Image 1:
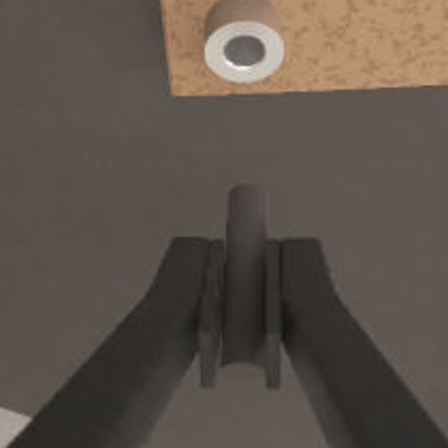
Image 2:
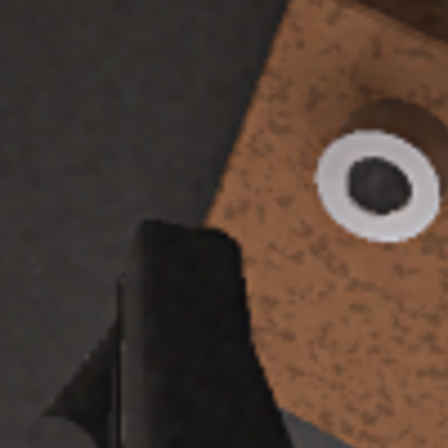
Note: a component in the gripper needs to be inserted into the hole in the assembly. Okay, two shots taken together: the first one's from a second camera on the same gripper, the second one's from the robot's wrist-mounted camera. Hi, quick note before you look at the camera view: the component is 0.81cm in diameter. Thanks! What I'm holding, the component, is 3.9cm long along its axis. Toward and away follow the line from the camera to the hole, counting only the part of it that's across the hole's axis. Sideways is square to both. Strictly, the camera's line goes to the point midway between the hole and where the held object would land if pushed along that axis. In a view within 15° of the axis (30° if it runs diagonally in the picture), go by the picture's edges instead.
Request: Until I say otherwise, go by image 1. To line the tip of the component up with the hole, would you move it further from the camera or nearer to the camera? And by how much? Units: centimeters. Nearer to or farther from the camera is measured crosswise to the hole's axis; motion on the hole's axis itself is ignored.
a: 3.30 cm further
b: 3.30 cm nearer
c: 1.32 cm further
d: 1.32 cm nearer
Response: d
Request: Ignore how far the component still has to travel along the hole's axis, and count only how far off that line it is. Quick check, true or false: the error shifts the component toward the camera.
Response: False
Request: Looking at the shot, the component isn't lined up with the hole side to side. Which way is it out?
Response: Left
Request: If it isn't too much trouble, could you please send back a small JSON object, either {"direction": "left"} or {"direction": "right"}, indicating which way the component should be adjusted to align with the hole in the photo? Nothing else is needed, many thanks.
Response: {"direction": "right"}
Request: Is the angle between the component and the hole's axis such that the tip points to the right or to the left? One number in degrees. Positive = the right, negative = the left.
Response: +4
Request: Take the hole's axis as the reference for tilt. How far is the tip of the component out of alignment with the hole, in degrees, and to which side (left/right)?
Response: 4 degrees, right
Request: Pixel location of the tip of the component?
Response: (247, 196)
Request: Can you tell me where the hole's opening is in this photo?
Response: (244, 52)
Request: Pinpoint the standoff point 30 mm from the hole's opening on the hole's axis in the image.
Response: (250, 154)
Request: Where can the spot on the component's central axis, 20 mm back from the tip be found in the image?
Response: (245, 279)
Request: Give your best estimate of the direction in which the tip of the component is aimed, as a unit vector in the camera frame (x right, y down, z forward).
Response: [0.01, -0.64, 0.77]
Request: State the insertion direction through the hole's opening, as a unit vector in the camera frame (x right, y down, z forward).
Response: [-0.05, -0.63, 0.77]
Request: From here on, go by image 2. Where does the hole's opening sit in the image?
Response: (377, 187)
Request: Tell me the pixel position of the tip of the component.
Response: (212, 254)
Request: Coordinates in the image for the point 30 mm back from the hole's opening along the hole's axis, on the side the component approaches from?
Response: (305, 310)
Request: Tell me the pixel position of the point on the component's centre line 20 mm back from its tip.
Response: (145, 342)
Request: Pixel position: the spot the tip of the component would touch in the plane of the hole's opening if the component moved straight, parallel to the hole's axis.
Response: (293, 142)
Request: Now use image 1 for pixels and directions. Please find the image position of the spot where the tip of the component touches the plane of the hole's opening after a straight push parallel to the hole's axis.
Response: (242, 96)
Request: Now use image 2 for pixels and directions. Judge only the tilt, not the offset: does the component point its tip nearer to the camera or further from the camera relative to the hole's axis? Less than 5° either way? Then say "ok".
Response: ok
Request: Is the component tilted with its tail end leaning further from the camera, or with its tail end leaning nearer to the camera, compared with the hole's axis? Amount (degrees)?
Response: 4° nearer
